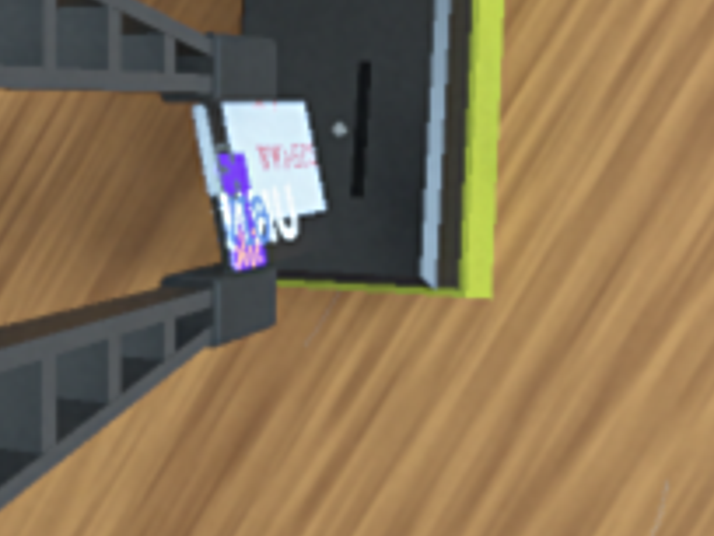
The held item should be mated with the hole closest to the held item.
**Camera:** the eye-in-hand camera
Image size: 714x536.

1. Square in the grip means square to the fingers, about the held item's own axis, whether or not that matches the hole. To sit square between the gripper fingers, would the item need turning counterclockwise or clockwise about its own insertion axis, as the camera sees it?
Clockwise
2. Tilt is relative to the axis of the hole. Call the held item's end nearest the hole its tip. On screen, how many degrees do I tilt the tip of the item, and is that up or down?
9°, down
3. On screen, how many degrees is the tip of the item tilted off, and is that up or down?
9°, up
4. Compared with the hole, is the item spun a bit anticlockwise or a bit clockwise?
anticlockwise
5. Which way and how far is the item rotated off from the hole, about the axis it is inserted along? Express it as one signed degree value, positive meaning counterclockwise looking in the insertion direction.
+12°
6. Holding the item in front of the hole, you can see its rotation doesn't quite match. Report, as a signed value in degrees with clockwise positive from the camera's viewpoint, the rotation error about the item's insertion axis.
-12 degrees
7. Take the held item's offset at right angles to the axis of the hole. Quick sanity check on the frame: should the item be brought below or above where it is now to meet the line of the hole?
Above
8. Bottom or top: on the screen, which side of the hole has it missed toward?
bottom
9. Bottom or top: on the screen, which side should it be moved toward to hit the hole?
top
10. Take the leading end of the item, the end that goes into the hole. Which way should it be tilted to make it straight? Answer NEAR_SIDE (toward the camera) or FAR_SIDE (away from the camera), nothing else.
NEAR_SIDE
